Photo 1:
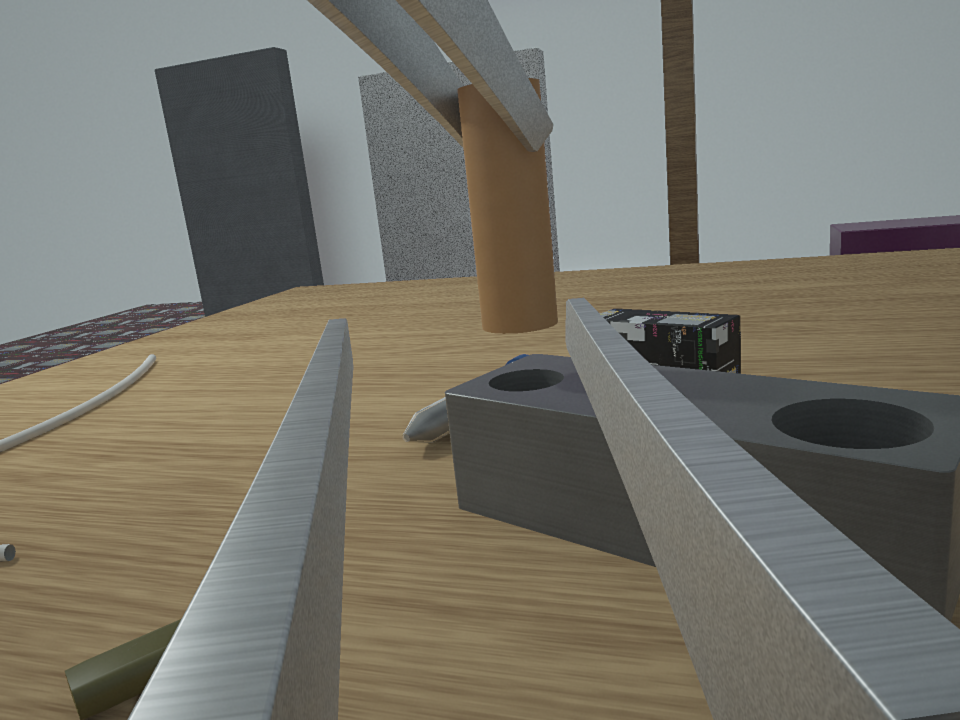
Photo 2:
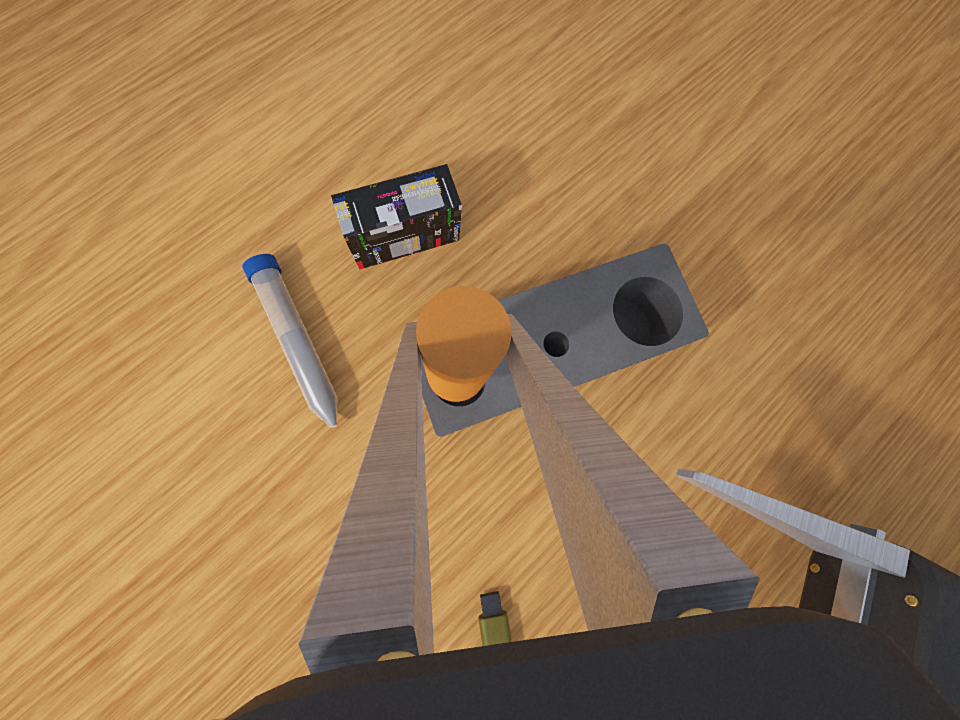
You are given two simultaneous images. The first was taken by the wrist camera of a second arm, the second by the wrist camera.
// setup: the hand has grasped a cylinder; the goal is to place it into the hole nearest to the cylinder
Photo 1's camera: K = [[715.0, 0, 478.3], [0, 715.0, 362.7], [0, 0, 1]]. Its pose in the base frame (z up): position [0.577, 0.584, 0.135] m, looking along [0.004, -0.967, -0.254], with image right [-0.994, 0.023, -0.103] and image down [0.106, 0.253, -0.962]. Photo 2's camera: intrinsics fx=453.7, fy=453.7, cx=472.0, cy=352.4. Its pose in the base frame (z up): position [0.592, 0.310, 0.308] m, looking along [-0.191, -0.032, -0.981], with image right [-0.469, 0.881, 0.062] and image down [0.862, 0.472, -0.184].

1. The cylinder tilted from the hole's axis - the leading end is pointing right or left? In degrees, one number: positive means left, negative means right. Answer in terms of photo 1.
0
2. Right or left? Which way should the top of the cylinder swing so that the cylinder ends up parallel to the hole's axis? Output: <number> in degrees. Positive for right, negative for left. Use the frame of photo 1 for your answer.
0
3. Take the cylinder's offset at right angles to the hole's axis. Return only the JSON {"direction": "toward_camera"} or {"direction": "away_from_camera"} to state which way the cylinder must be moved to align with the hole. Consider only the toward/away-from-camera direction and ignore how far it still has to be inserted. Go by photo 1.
{"direction": "toward_camera"}
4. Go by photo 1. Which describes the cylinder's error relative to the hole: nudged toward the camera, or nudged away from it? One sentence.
It's nudged away from the camera.
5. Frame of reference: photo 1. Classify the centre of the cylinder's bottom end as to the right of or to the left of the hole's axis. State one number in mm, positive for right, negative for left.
-0.4
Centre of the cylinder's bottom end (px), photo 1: (520, 324)
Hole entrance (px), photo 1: (526, 379)
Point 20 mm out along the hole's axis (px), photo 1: (521, 332)
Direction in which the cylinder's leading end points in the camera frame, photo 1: [0.10, 0.96, 0.25]
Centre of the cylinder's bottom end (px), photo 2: (456, 372)
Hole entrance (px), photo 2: (459, 379)
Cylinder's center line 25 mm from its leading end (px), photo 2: (457, 364)
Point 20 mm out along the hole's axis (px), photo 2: (460, 374)
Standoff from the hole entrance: 22.7 mm
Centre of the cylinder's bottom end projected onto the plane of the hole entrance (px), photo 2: (455, 377)
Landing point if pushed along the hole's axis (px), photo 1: (524, 378)
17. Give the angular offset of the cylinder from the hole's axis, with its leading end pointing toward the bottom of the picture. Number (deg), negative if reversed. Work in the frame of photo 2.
0
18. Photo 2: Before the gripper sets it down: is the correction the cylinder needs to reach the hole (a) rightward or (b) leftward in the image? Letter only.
a
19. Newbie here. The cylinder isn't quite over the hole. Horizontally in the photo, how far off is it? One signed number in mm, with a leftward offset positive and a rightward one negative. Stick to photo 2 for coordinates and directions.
+2.3 mm
